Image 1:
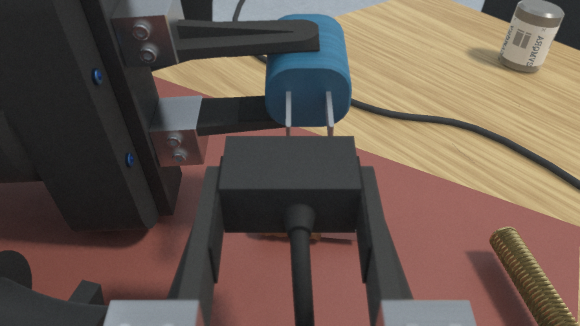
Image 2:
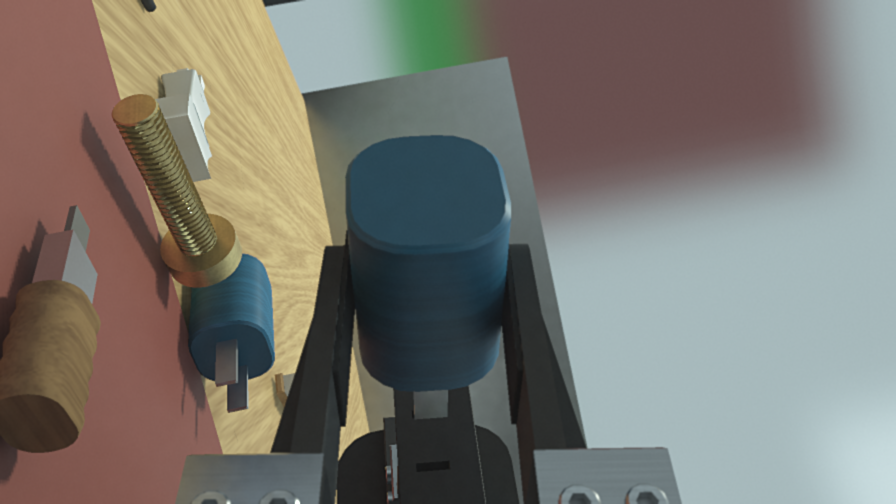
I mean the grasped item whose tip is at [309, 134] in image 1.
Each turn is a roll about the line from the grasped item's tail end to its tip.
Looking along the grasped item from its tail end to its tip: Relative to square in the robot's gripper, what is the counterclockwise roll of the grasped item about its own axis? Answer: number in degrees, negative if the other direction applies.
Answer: 4
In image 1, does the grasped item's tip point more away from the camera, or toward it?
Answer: Toward
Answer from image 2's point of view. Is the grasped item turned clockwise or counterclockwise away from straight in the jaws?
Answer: Counterclockwise
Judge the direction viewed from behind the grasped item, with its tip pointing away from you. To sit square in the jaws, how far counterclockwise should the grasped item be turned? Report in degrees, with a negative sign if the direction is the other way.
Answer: -4
